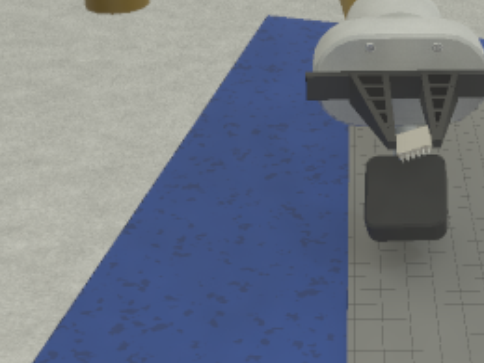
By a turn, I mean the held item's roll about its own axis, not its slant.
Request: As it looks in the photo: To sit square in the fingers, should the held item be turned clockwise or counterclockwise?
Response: Clockwise
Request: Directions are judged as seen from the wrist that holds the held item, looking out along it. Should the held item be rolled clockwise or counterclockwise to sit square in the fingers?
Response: Counterclockwise
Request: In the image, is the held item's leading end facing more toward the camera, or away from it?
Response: Toward
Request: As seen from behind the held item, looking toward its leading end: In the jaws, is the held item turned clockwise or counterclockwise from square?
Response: Clockwise
